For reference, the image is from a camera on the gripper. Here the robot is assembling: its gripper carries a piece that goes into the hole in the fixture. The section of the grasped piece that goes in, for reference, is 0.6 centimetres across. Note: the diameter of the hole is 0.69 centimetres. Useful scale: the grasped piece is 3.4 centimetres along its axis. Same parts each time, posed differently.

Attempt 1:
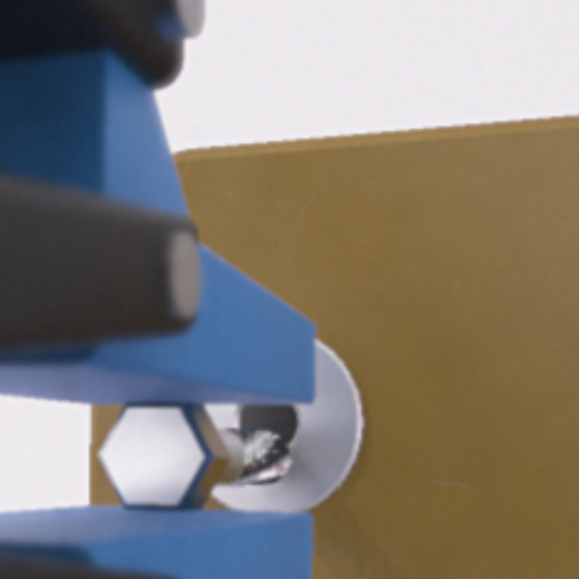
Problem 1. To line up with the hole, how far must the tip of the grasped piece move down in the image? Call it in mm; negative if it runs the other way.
-3.9

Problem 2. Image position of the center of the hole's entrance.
[266, 422]

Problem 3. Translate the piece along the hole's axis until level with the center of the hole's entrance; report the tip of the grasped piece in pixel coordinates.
[268, 457]

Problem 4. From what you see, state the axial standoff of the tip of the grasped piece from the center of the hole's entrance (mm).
0.7

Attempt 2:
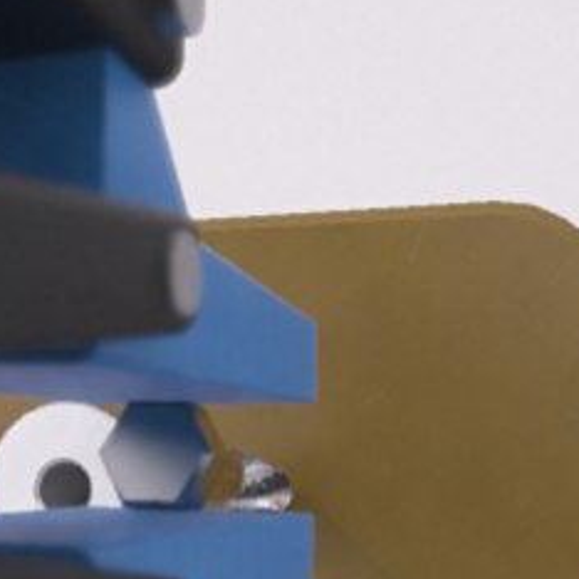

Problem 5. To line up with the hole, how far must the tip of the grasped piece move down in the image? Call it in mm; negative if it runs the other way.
-1.6

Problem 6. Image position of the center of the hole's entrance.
[63, 490]

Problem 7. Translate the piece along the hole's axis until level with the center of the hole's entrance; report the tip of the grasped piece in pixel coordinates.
[270, 491]

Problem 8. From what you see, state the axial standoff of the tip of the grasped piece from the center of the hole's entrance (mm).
1.4

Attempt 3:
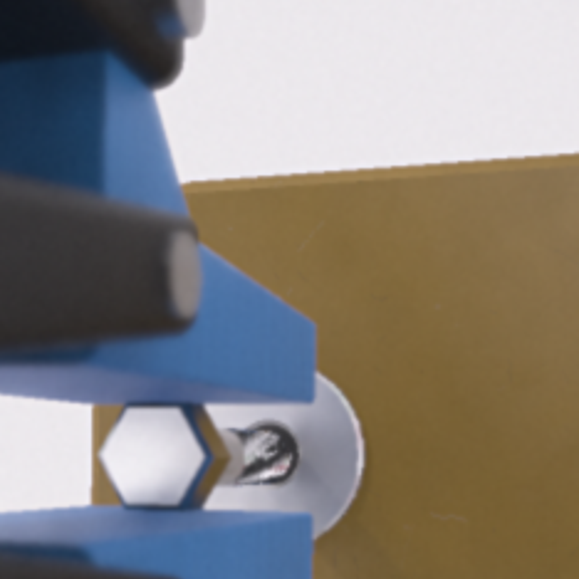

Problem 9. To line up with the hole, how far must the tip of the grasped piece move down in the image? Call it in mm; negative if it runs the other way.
-0.3

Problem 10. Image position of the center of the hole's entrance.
[267, 454]

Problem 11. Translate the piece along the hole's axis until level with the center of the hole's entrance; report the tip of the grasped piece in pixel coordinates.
[269, 457]

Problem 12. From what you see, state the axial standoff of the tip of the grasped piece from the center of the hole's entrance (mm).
1.6

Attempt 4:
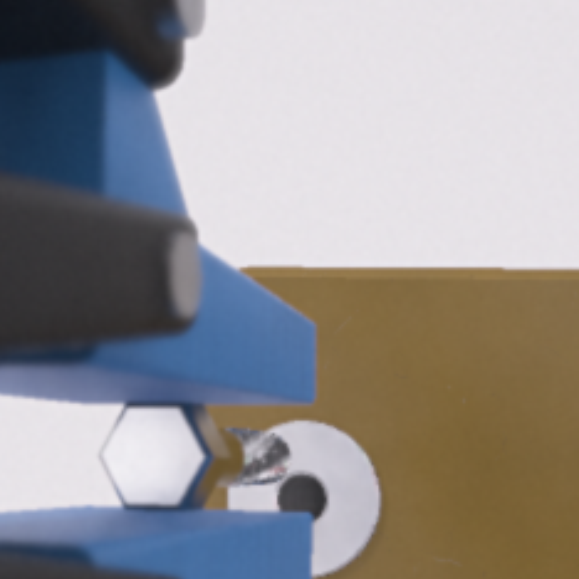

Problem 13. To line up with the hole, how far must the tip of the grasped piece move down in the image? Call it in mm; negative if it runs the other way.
4.9

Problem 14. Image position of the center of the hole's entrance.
[300, 499]

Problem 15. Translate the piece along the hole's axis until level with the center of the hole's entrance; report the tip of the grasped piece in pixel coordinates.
[332, 465]

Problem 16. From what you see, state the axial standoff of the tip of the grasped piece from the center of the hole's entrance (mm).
29.5
